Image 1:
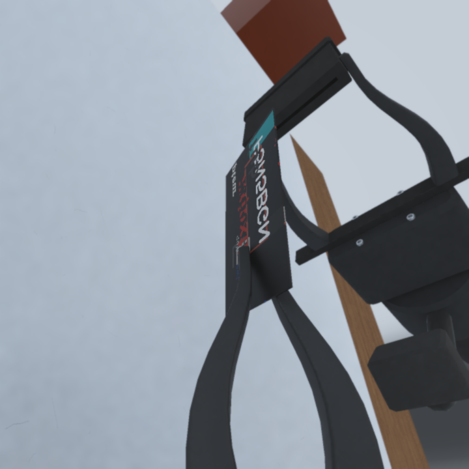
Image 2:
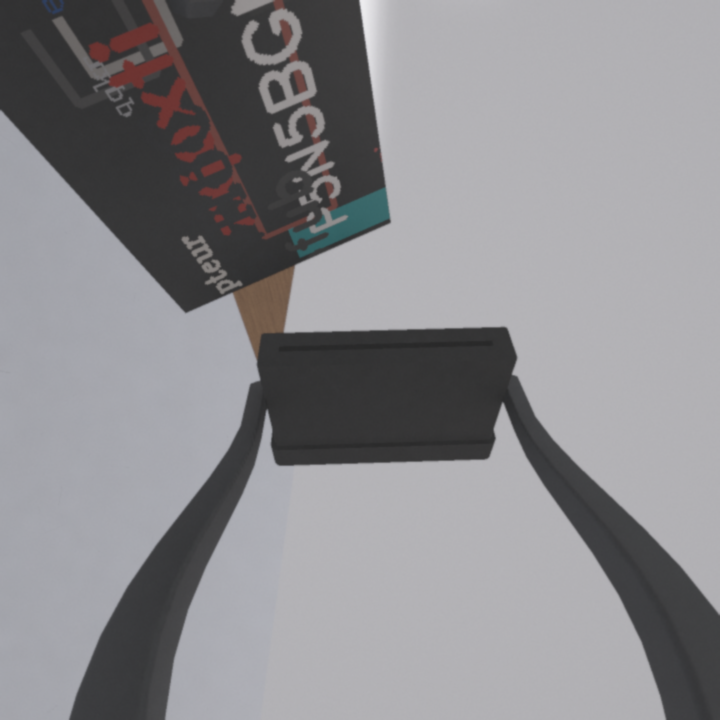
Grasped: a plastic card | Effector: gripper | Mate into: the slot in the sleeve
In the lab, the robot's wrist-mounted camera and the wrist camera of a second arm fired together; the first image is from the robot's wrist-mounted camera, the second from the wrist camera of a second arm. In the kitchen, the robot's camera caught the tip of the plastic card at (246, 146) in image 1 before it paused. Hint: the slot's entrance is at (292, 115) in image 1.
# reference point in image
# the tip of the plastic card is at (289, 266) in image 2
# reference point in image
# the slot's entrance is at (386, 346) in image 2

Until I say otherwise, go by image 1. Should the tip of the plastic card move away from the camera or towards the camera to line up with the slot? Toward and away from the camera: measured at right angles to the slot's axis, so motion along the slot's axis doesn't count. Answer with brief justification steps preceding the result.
Image 1: tip at (246, 146), slot at (292, 115)
Image 2: tip at (289, 266), slot at (386, 346)
Let g be the gap along the axis, d the offset away from image 1's camera, and s the offset to the right in image 1
s ≈ -24.1 mm
In image 1 it looks 10.7 mm out along the axis: 0.39 g + 0.91 d + 0.15 s = 10.7
In image 2 it looks 18.0 mm out along the axis: 0.7 g - 0.58 d - 0.41 s = 18.0
Solving: g = 18.2 mm, d = 7.9 mm
Answer: towards
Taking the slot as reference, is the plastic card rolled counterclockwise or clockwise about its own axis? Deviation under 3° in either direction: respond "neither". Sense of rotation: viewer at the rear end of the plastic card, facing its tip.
counterclockwise
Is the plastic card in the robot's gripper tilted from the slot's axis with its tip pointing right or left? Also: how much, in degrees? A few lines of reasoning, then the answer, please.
Tip at (246, 146)
50 mm back along its center line: (250, 229)
If it were straight, that would be at (240, 205)
The difference has a component of 8.0 px right
At about 2.32 px/mm, that's 8.0 / 2.32 = 3.4 mm
Its rear end leans asin(3.4 / 50) = 4° that way, so its tip points left
Answer: 4° left
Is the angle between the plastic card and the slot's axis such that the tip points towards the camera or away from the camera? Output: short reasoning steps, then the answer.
Tip at (246, 146)
50 mm back along its center line: (250, 229)
If it were straight, that would be at (240, 205)
The difference has a component of 28.1 px away from the camera
At about 1.78 px/mm, that's 28.1 / 1.78 = 15.8 mm
Its rear end leans asin(15.8 / 50) = 18° that way, so its tip points towards the camera
Answer: towards
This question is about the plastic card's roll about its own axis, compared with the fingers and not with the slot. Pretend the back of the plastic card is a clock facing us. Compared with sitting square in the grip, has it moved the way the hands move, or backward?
It has moved the way the hands move, 26°.
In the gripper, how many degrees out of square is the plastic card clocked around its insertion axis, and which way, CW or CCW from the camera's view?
26° CW
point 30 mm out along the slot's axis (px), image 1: (295, 141)
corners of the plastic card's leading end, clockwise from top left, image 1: (271, 109), (272, 109), (227, 175), (226, 174)
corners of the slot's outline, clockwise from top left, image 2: (280, 346), (490, 340), (491, 345), (280, 351)
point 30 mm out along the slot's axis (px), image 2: (390, 246)
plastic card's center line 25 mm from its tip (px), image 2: (253, 190)
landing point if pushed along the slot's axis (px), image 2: (296, 322)
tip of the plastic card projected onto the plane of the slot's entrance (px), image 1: (248, 130)
